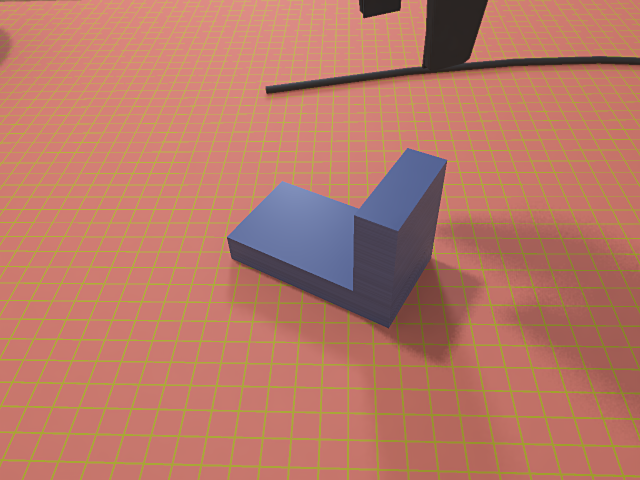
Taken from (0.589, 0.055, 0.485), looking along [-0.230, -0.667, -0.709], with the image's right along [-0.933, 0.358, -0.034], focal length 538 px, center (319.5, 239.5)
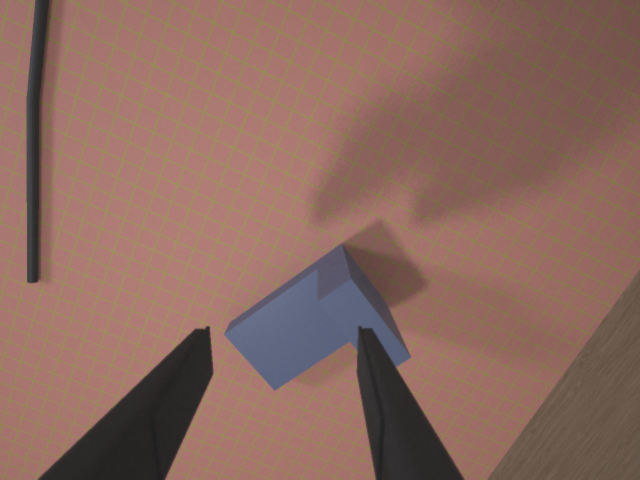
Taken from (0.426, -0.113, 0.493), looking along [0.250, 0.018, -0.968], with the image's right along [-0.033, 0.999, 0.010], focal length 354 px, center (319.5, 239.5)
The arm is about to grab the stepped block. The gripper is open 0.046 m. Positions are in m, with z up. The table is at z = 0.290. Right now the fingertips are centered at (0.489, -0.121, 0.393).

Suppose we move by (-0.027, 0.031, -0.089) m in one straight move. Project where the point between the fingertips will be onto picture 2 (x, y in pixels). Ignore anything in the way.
(356, 216)

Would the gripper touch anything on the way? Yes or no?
No

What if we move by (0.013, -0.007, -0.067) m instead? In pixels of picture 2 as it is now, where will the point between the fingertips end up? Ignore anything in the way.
(282, 300)

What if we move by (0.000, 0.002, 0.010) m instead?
(287, 368)

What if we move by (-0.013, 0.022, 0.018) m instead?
(362, 345)

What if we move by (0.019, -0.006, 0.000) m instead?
(267, 401)
